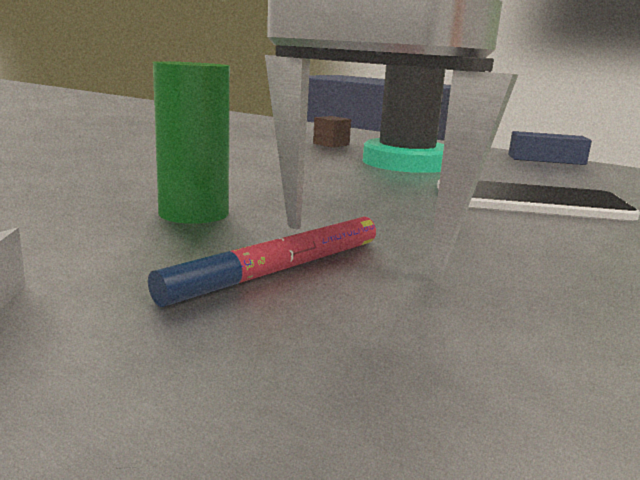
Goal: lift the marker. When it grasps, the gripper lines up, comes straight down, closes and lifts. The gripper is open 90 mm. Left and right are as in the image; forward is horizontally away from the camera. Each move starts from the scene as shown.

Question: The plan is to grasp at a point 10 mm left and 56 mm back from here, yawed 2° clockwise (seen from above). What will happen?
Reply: A finger hits the marker on the way in.

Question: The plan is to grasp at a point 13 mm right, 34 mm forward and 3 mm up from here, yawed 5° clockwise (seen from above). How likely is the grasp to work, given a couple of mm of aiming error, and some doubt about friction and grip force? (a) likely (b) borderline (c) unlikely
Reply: c

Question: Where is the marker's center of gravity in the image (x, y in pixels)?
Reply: (278, 254)

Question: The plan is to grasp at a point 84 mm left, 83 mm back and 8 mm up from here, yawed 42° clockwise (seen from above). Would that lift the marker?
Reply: No

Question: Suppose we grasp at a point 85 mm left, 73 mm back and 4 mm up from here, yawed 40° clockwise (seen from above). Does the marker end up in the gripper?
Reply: No

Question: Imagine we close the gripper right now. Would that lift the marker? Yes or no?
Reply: Yes

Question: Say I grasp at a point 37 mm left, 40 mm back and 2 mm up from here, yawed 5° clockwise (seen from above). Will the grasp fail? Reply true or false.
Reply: false

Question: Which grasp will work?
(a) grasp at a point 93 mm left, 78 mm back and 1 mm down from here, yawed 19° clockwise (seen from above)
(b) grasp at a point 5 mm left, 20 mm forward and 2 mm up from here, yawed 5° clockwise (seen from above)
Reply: (b)

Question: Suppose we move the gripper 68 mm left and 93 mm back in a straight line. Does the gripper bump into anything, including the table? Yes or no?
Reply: No
